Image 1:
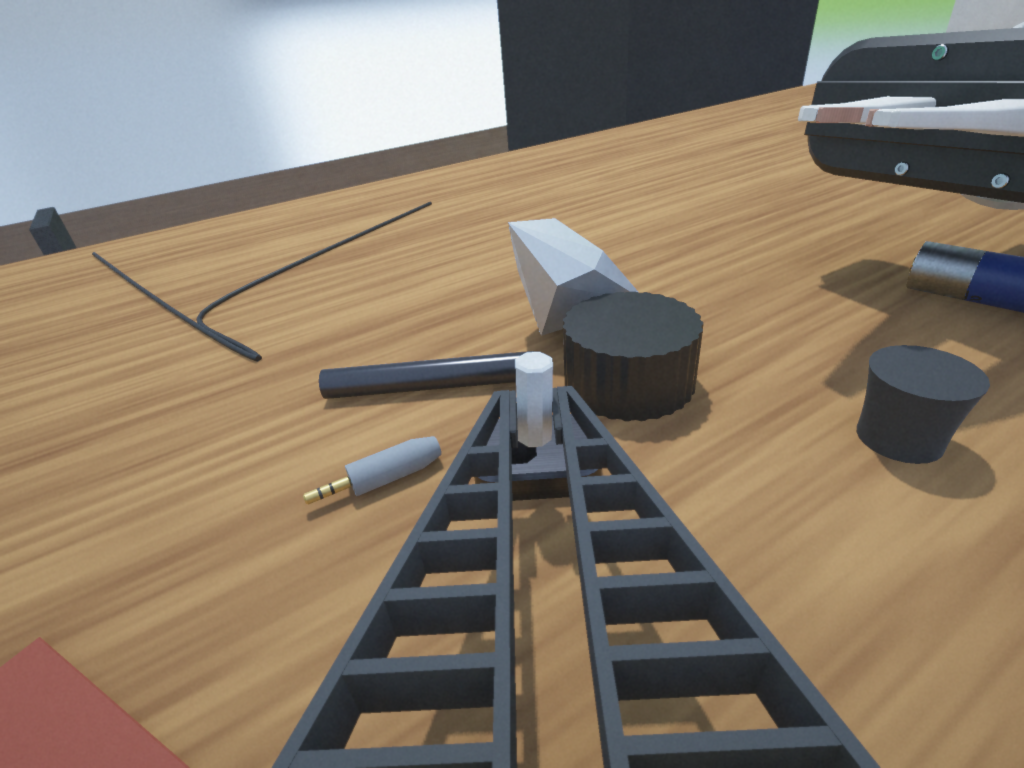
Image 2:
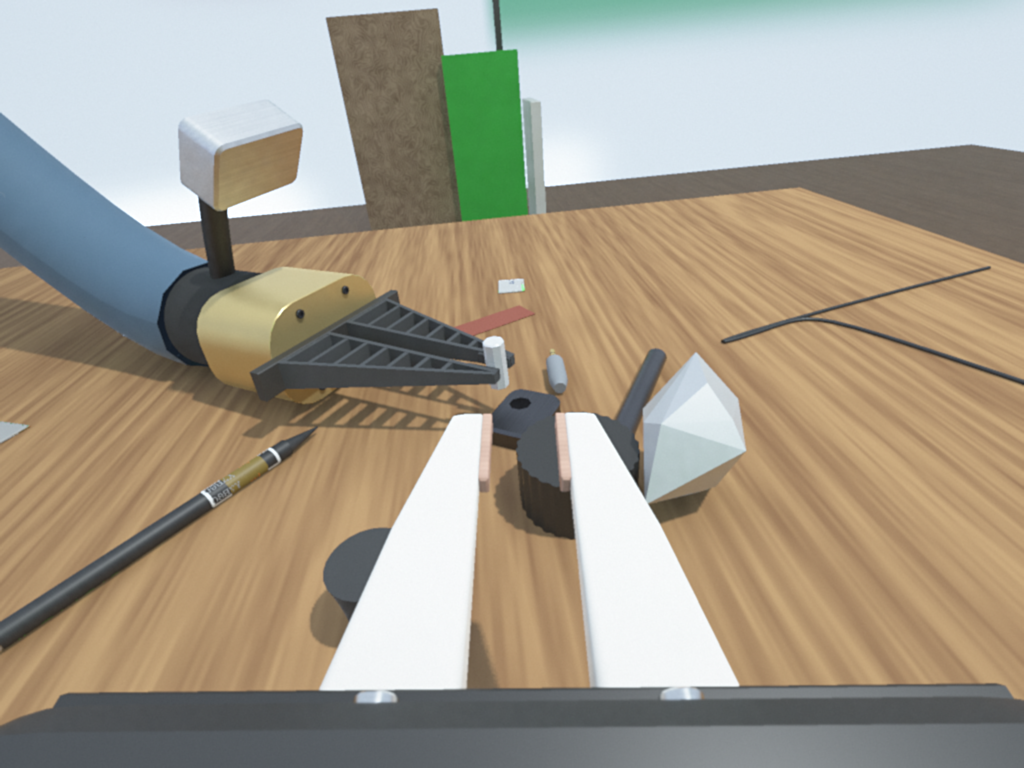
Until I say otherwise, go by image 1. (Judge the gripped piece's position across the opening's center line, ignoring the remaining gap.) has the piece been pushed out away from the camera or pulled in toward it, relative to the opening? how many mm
pulled in toward the camera, 8.2 mm
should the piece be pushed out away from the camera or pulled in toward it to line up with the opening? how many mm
pushed out away from the camera, 8.2 mm
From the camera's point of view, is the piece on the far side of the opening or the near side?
The near side
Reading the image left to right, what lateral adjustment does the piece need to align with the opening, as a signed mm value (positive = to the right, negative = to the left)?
-4.8 mm
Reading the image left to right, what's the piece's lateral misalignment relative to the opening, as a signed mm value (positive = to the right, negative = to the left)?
+4.8 mm
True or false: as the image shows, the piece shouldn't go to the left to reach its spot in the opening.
False
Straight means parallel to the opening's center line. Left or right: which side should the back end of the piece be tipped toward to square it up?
Left
